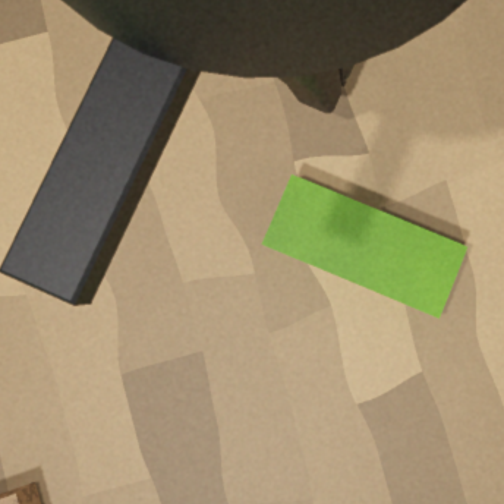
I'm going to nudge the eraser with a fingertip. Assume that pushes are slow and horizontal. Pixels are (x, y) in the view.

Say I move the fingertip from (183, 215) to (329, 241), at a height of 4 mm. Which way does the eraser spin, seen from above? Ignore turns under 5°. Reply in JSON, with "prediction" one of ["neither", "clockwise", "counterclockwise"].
{"prediction": "neither"}

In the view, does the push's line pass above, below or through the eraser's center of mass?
Through it

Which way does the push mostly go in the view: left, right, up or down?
right
